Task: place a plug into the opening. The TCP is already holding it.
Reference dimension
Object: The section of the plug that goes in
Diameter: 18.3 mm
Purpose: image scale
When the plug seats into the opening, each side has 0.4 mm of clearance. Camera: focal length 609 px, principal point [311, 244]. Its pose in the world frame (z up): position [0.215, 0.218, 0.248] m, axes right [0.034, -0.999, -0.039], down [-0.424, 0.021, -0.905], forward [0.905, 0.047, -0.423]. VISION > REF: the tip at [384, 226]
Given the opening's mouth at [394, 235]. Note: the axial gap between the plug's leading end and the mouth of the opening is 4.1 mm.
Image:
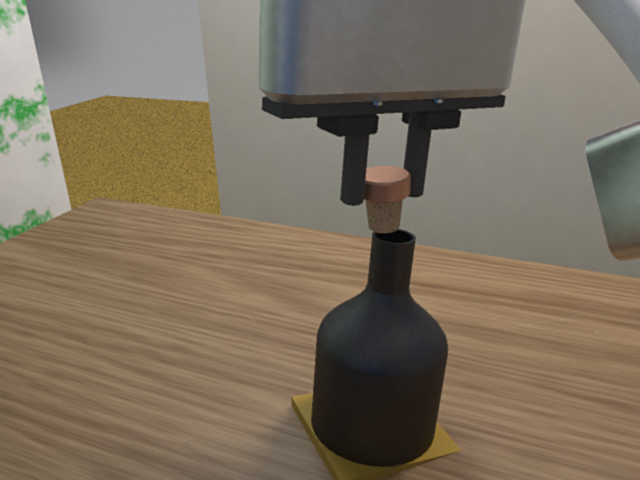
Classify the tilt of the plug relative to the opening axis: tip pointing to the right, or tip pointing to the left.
right

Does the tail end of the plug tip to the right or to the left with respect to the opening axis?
left
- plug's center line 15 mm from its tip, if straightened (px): [387, 198]
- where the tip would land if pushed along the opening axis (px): [383, 233]

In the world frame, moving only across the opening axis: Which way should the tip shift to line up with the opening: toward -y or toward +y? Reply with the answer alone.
-y
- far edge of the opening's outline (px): [394, 229]

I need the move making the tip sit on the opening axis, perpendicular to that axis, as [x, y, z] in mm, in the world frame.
[-1.8, -5.3, -0.4]

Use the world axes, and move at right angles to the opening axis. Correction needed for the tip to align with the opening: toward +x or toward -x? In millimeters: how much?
-x, 1.8 mm

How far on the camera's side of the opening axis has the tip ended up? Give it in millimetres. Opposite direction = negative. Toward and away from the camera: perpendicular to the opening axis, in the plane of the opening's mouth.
-1.2

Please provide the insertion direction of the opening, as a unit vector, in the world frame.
[-0.04, 0.09, -0.99]

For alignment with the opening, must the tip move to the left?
no

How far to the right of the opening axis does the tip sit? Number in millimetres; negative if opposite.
-5.5
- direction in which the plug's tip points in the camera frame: [0.05, 0.89, 0.45]
